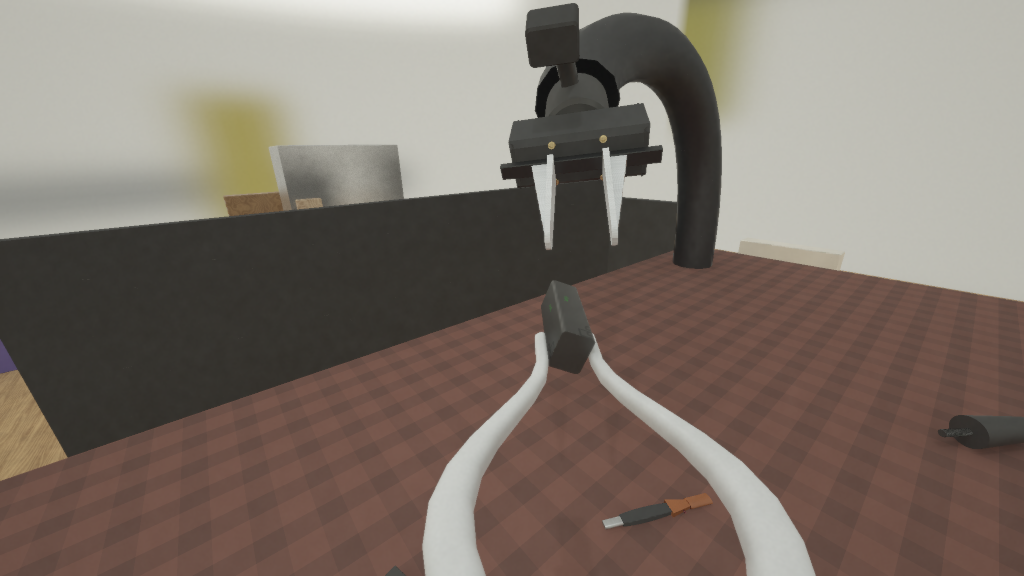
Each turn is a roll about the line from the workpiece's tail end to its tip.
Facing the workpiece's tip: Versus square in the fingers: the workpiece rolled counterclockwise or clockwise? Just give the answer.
Counterclockwise
